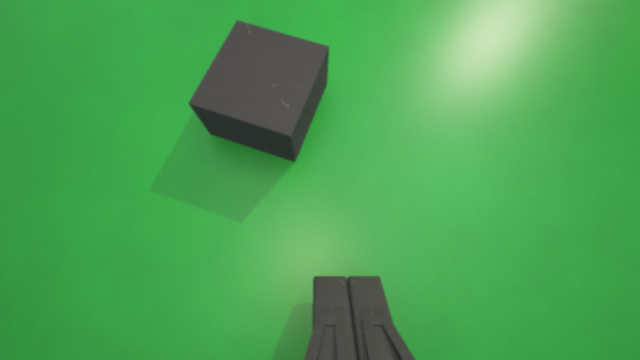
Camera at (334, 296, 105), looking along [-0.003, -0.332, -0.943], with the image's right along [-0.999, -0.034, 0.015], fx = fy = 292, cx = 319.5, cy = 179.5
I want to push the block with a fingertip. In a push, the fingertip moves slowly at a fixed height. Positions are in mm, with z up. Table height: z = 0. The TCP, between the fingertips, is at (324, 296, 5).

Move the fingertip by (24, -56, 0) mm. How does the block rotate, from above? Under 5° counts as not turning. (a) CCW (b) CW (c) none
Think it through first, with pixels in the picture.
The push goes from (346, 284) to (283, 128).
In the picture, it goes mostly up.
The center of mass is at (266, 92). Projected to the push's height, it's at (268, 100).
The push's line passes through the center of mass.
Pushing up, through the center of mass, slides it with almost no turn.
Answer: c
